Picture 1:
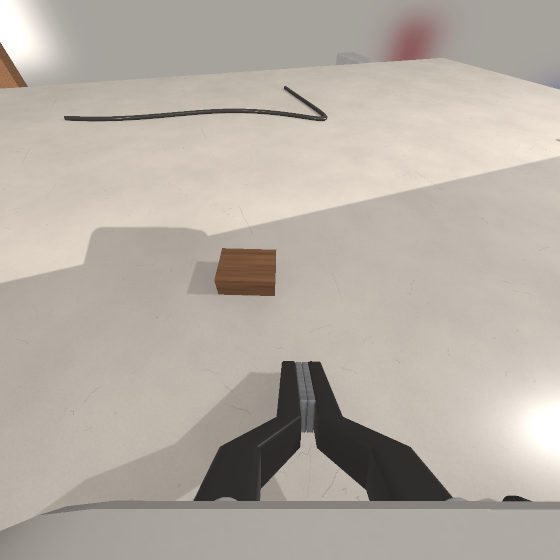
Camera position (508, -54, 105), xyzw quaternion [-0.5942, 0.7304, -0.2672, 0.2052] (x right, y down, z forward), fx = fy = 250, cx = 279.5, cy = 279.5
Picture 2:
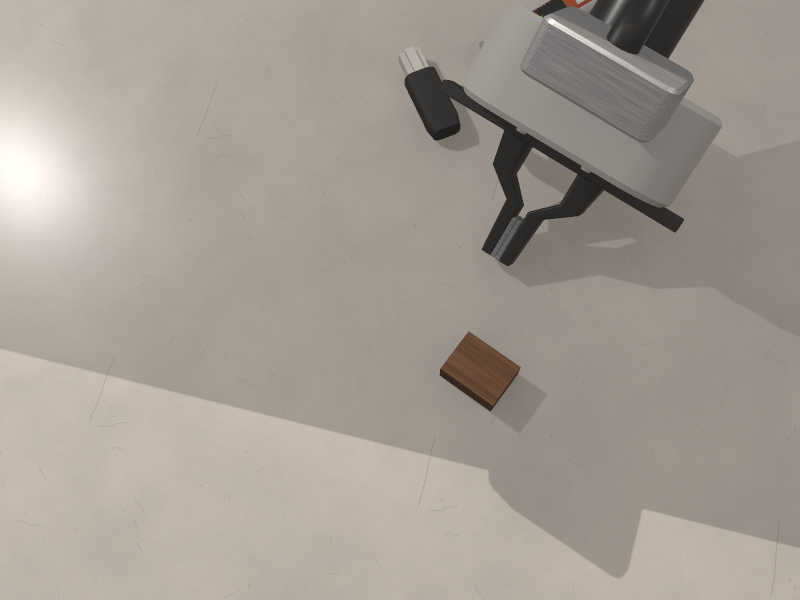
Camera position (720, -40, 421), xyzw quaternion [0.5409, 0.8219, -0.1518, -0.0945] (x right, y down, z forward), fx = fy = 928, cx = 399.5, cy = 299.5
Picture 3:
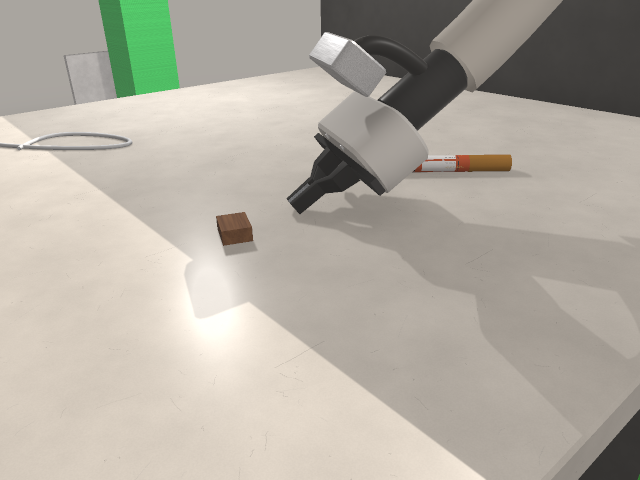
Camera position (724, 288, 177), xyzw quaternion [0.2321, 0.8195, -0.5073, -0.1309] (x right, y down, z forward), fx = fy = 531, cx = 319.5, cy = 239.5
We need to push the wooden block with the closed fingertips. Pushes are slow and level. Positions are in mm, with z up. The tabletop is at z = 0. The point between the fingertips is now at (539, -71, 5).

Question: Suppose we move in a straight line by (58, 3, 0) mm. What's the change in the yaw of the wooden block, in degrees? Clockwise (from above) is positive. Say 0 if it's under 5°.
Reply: -35
